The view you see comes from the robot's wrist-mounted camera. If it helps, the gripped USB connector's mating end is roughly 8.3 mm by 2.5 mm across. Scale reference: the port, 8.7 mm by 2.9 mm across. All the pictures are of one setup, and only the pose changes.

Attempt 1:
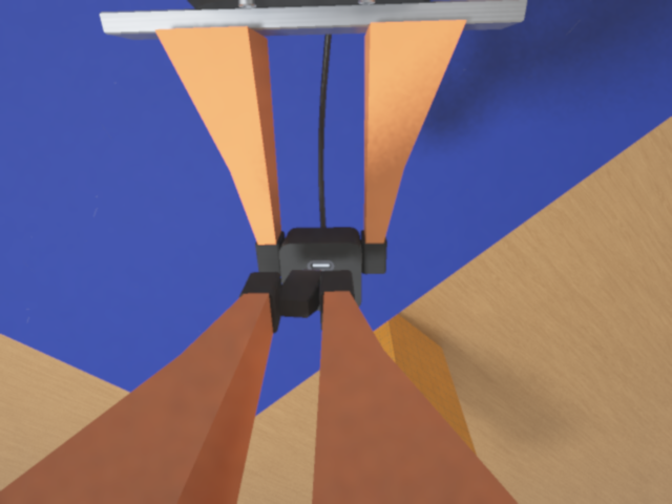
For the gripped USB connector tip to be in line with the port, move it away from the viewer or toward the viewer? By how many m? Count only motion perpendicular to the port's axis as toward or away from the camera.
0.001 m away

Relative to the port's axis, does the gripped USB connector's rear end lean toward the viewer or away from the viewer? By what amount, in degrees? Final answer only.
0.1° away

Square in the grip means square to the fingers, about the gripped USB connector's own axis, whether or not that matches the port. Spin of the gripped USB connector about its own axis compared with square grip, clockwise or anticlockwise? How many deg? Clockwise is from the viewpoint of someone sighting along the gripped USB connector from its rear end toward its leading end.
0.1° clockwise
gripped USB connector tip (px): [312, 272]
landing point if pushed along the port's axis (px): [314, 261]

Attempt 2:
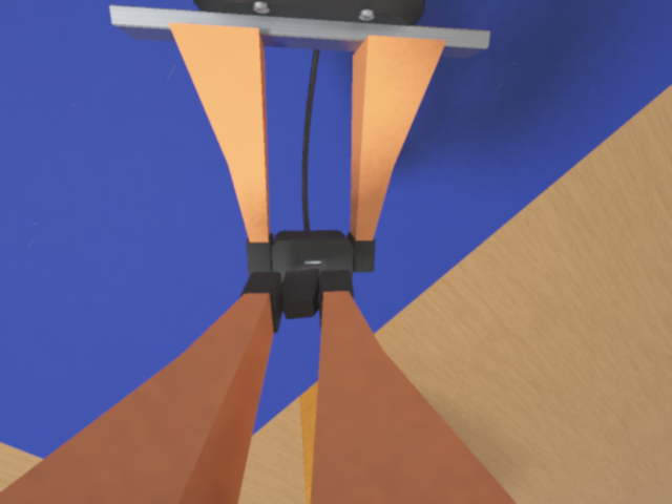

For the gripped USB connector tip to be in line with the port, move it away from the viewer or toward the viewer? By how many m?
0.001 m away

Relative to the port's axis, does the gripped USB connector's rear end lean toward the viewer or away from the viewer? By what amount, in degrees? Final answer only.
7.3° away

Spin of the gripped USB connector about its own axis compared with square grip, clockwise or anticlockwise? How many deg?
5.0° anticlockwise
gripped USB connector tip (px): [305, 270]
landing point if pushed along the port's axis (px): [303, 262]

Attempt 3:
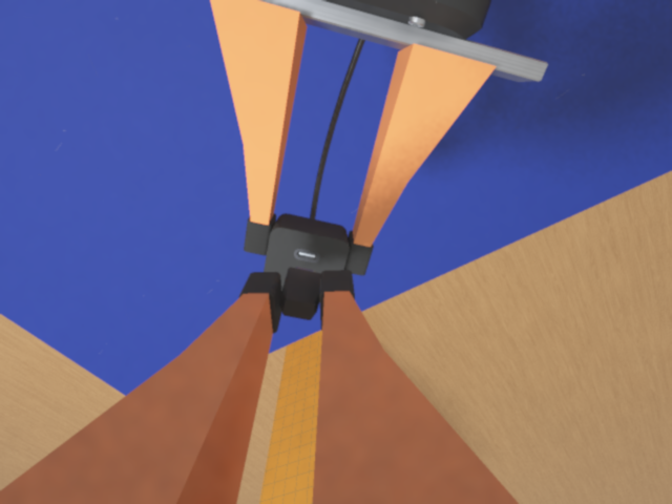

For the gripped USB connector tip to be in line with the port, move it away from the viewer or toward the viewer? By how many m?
0.000 m

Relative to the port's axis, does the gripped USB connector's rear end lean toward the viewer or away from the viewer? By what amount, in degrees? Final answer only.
0.1° away

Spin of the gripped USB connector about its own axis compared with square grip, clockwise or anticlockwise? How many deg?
14.4° clockwise
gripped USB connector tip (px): [304, 271]
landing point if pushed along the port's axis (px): [307, 255]

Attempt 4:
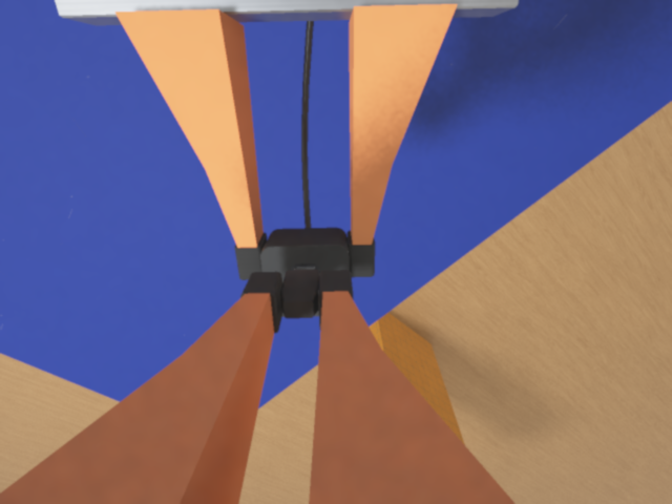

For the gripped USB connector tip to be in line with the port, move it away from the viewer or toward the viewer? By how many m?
0.000 m

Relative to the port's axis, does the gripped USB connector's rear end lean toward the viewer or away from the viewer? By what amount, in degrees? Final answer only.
0.0°

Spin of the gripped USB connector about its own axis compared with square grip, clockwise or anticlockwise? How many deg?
0.0°
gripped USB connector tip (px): [305, 270]
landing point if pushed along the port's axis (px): [305, 269]
